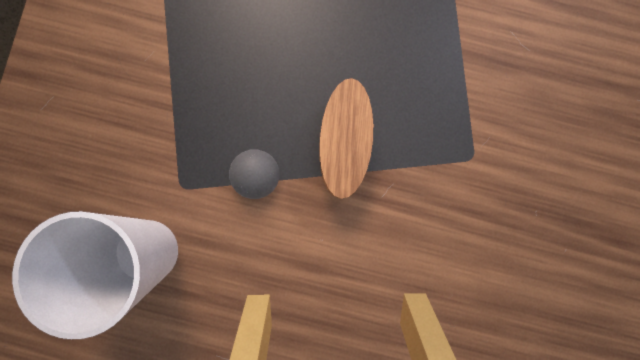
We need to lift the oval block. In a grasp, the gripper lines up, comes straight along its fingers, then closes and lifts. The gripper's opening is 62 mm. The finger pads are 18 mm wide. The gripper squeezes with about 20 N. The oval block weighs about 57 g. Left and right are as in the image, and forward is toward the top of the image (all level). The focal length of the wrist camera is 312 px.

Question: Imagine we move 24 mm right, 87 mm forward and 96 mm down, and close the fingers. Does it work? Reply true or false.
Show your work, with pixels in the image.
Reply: Open fingertips: (319, 153) and (397, 153)
Their height above the table: 35 mm
Way in: clear.
Between the pads: nothing. They close 4 mm short of it.
Answer: false

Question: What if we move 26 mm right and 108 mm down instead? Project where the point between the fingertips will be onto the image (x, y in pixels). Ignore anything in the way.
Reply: (358, 260)

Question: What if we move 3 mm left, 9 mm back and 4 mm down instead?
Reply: (329, 323)
